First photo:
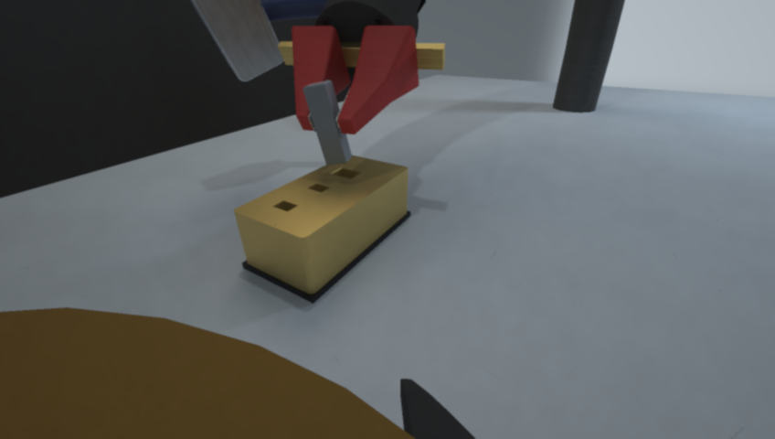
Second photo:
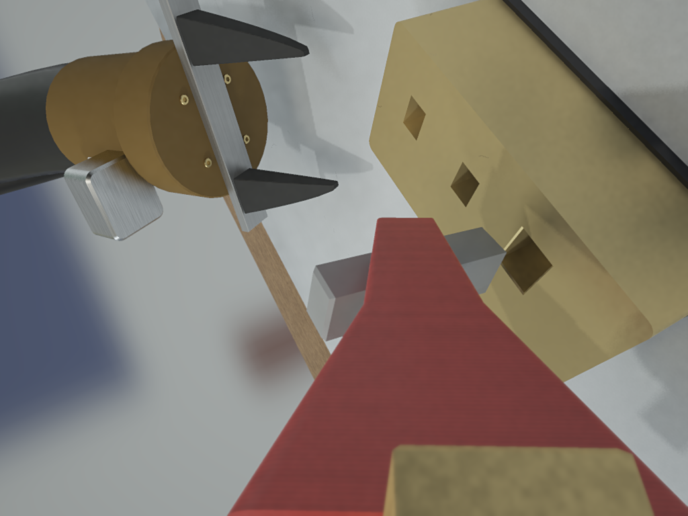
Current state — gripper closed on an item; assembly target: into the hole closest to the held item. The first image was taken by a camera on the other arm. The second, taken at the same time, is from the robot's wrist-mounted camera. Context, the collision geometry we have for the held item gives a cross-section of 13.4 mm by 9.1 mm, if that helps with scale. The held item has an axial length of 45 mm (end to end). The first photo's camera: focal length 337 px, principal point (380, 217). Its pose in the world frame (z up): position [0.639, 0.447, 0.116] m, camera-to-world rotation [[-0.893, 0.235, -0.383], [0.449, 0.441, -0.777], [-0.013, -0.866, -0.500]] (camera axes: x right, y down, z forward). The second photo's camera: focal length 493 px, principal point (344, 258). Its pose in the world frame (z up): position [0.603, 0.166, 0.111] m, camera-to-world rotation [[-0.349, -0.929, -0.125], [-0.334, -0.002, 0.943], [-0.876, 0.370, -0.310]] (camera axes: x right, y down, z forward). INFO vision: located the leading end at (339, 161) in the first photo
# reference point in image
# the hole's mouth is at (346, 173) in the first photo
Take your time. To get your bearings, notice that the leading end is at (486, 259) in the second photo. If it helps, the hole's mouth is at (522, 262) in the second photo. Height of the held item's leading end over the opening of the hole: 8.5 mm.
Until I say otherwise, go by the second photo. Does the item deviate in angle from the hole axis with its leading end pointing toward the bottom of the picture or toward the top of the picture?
Down

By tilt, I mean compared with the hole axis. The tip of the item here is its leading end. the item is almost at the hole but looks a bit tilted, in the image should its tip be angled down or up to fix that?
its tip should be angled up.

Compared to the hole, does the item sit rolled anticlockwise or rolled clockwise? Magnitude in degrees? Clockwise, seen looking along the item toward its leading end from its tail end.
15° anticlockwise

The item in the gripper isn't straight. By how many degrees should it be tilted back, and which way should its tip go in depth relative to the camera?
9°, tip toward the camera

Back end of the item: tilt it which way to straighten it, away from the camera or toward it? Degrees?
Away from the camera, 9°
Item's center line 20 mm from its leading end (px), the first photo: (330, 128)
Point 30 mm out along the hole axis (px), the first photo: (342, 124)
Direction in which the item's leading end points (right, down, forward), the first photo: [0.21, 0.86, 0.47]
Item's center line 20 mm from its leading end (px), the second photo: (417, 278)
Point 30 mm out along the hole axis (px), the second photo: (420, 312)
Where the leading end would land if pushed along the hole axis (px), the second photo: (513, 246)
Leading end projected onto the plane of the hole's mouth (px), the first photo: (340, 175)
